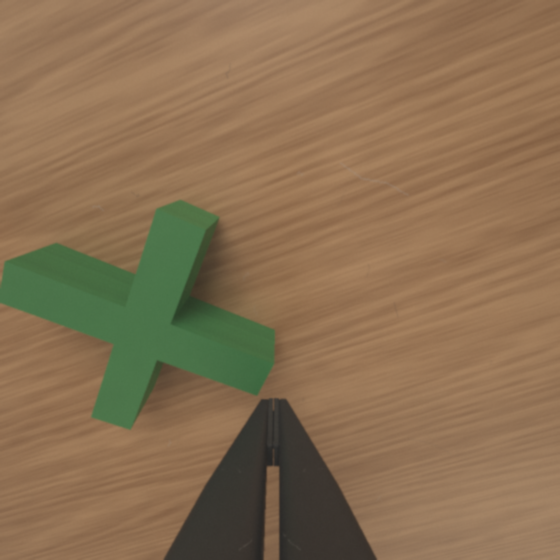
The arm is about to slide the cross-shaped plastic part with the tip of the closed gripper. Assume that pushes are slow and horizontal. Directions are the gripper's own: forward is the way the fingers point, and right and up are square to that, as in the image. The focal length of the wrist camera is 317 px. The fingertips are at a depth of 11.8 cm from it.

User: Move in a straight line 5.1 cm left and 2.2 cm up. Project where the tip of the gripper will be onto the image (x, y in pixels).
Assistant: [126, 356]

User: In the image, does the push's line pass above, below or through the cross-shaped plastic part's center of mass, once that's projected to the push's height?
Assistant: Below it

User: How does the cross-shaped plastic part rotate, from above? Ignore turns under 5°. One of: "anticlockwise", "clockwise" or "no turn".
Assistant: clockwise
